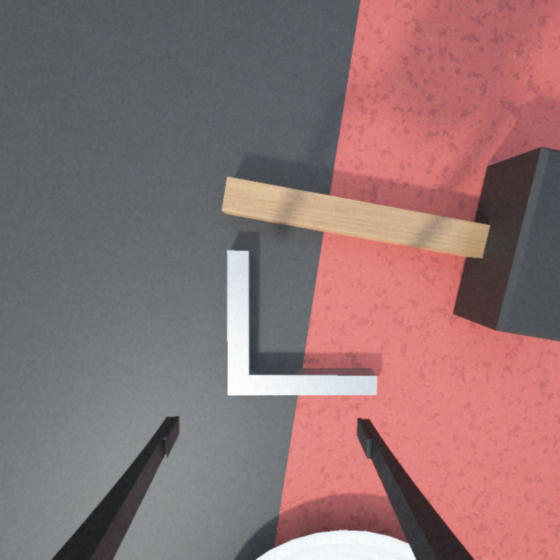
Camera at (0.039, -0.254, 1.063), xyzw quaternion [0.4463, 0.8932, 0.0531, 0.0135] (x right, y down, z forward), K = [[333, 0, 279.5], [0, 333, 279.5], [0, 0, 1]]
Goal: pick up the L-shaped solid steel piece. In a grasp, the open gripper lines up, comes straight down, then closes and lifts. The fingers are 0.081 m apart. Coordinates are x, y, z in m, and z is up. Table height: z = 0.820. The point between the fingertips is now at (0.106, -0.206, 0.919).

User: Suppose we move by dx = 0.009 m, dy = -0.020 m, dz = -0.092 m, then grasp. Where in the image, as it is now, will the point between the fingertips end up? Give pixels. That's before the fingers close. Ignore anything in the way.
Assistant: (240, 351)

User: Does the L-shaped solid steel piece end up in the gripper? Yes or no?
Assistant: Yes

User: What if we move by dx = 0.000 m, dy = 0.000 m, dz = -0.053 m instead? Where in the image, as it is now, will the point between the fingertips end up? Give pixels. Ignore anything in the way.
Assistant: (269, 378)

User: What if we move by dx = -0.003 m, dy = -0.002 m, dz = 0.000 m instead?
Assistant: (269, 416)

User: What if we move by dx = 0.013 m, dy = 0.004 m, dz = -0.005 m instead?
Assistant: (260, 445)

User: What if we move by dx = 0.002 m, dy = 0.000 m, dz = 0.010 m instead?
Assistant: (265, 442)

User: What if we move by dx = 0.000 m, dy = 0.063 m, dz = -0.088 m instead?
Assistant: (337, 407)

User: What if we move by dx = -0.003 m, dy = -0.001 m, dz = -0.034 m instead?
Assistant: (271, 387)

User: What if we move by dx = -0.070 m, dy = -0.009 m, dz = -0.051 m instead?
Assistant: (328, 279)

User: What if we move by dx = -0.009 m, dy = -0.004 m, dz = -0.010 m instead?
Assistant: (272, 395)
